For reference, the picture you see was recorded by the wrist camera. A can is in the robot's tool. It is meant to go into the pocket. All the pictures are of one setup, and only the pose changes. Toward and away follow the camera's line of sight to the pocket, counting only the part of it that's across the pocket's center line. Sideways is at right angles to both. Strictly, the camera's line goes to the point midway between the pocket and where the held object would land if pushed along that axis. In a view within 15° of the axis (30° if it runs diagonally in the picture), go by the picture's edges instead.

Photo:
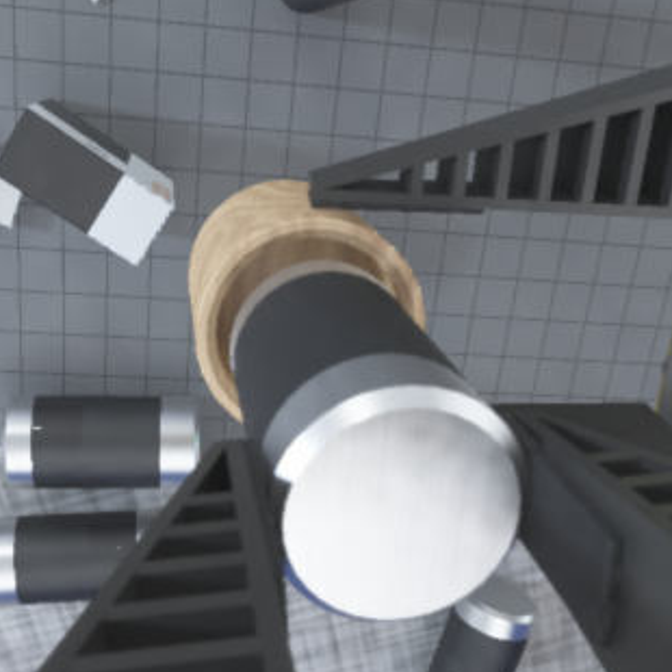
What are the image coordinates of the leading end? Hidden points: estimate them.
(316, 345)

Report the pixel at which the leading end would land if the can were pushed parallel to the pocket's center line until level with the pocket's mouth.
(312, 336)

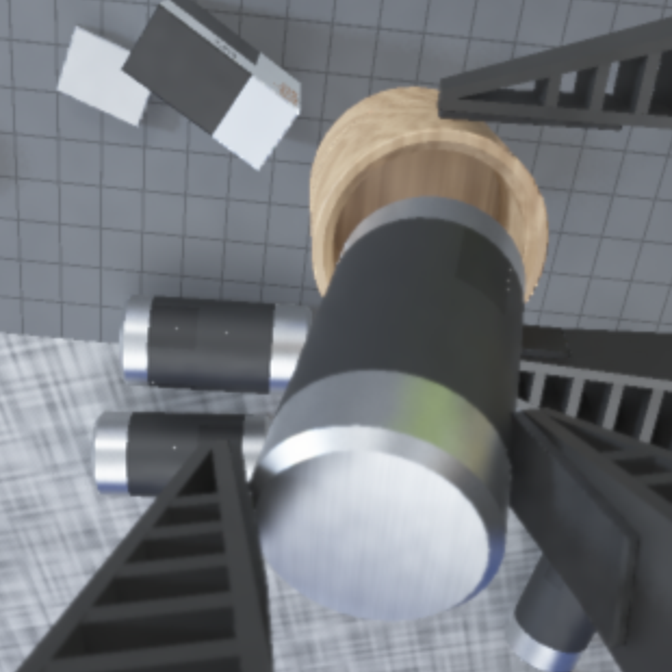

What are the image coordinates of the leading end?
(430, 279)

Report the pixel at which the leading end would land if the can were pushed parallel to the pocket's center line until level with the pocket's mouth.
(421, 253)

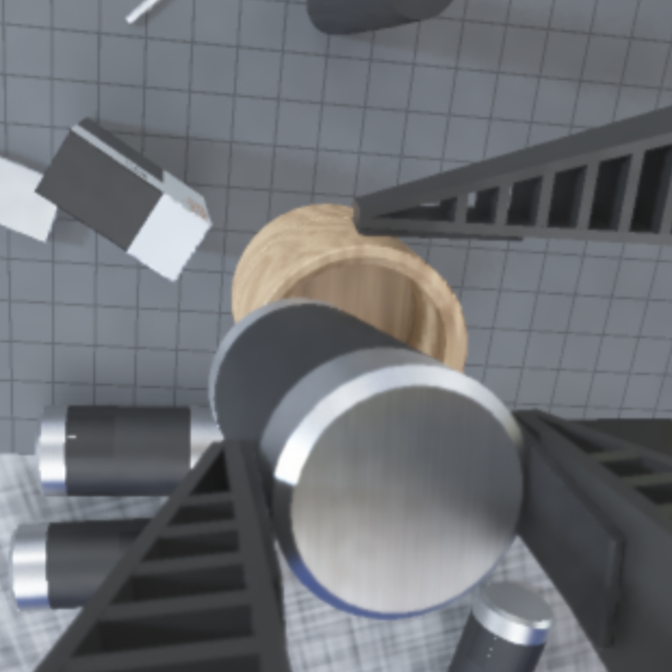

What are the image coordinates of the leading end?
(293, 383)

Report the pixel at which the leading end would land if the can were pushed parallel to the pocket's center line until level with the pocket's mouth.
(286, 365)

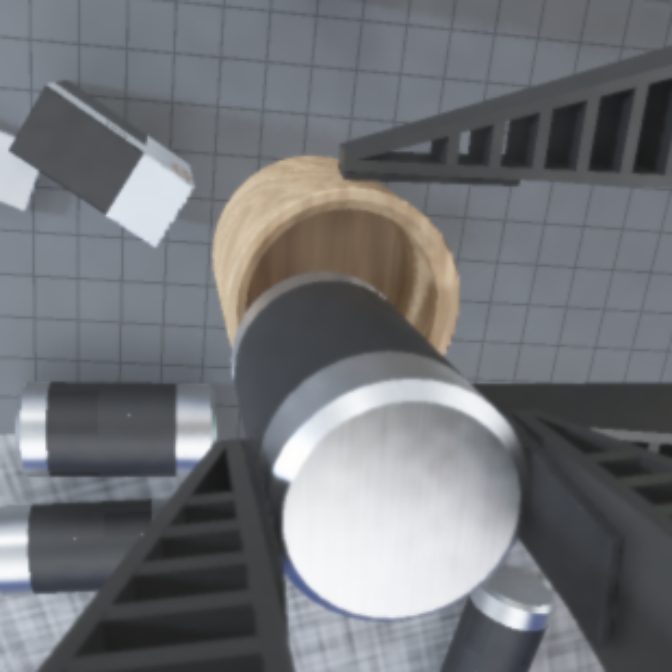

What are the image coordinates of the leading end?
(317, 356)

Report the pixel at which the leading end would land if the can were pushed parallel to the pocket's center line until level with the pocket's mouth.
(315, 350)

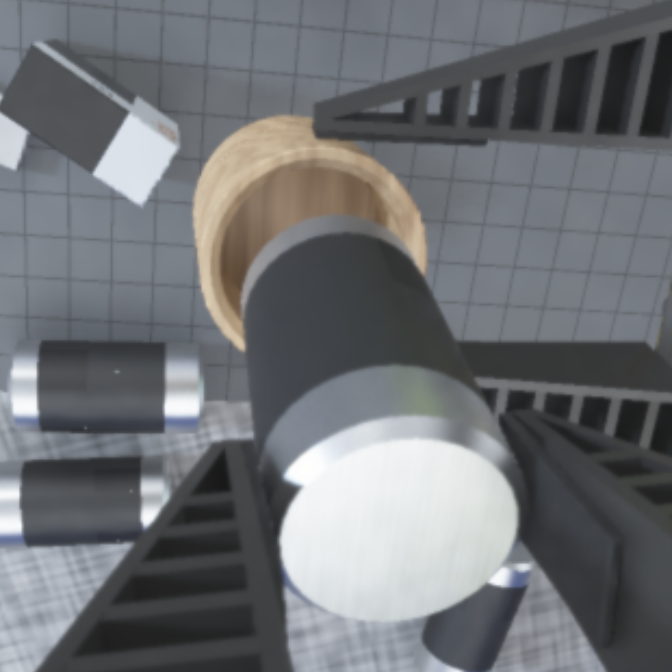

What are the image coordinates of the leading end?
(330, 297)

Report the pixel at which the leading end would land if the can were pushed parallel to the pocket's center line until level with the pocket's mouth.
(319, 275)

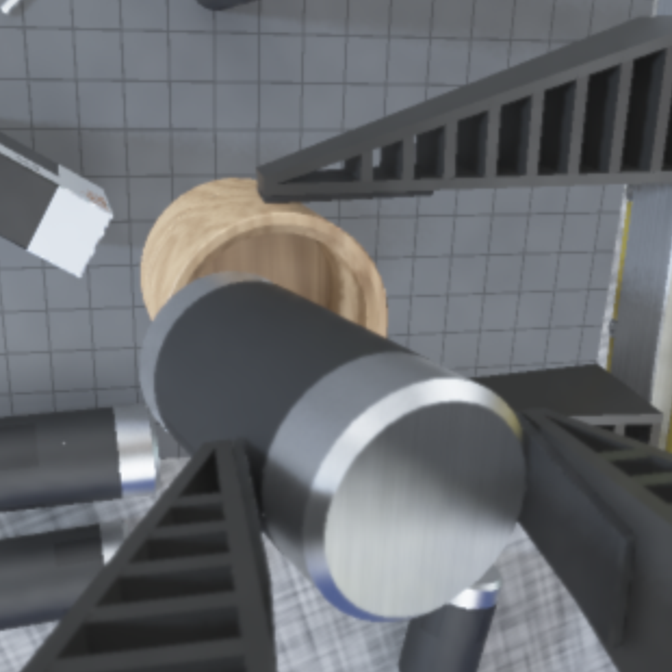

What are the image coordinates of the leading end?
(222, 358)

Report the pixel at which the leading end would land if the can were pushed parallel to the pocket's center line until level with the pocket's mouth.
(214, 343)

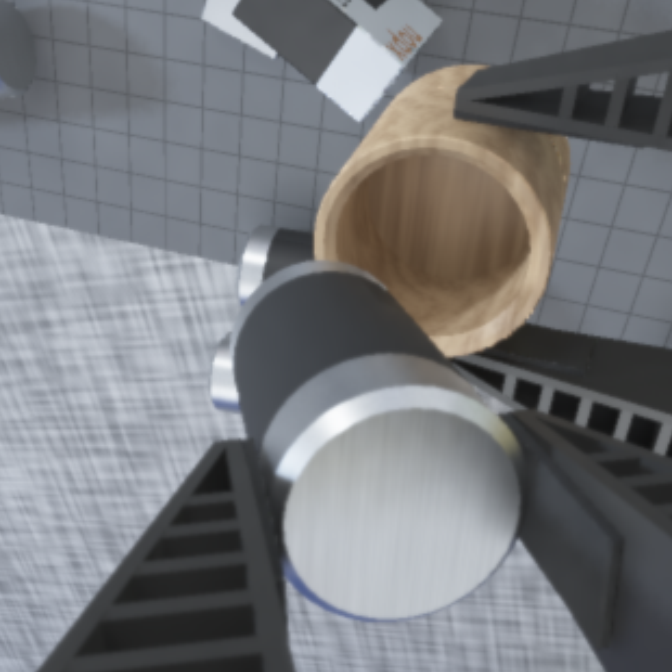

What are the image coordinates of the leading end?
(316, 345)

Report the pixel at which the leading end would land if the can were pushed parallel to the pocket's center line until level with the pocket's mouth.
(340, 302)

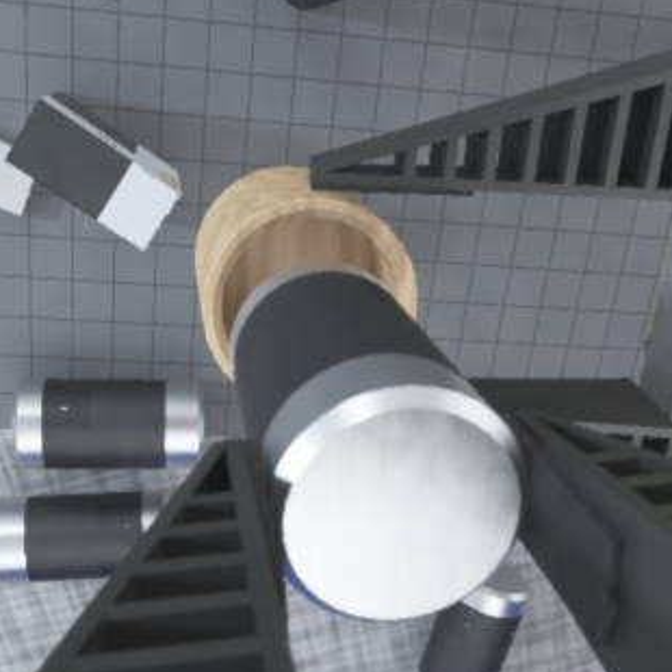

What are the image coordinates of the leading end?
(316, 345)

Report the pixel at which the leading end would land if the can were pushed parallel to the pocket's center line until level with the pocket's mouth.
(302, 316)
